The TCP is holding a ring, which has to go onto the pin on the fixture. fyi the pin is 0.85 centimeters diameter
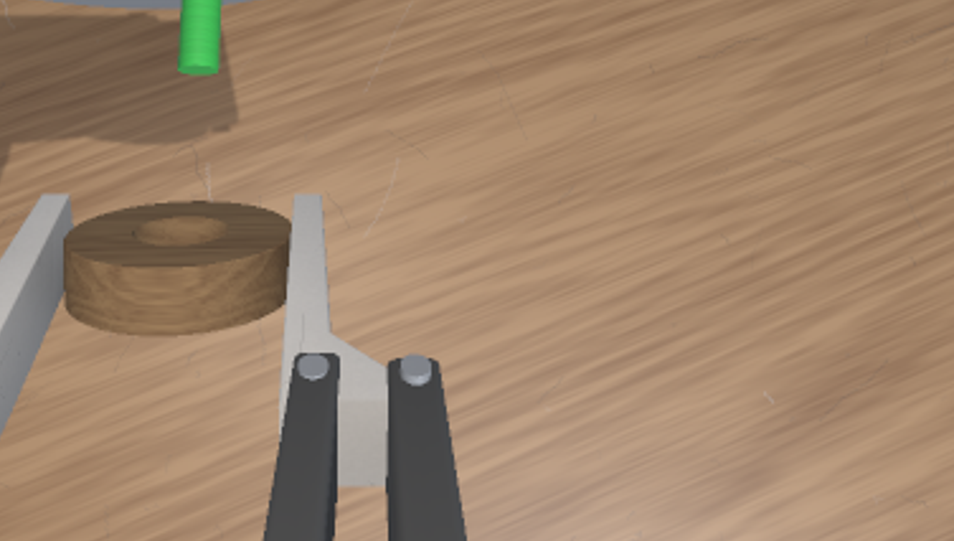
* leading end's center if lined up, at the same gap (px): (190, 229)
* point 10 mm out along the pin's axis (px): (195, 117)
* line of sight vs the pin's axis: 76 degrees
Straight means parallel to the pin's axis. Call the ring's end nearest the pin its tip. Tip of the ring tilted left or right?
Left
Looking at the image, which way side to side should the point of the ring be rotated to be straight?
Right
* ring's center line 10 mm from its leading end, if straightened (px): (178, 282)
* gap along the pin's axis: 32.2 mm
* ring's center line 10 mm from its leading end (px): (181, 279)
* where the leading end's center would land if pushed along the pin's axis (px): (189, 73)
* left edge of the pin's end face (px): (177, 69)
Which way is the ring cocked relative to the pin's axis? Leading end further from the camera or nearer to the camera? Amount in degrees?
nearer, 20 degrees
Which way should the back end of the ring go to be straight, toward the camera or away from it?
Toward the camera, by 20°.
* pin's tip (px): (198, 70)
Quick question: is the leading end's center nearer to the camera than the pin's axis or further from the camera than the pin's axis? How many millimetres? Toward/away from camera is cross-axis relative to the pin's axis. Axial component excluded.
Hard to tell from this view: probably between 5.0 mm nearer and 5.0 mm further. I'd look again from closer, or from another side.
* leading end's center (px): (181, 230)
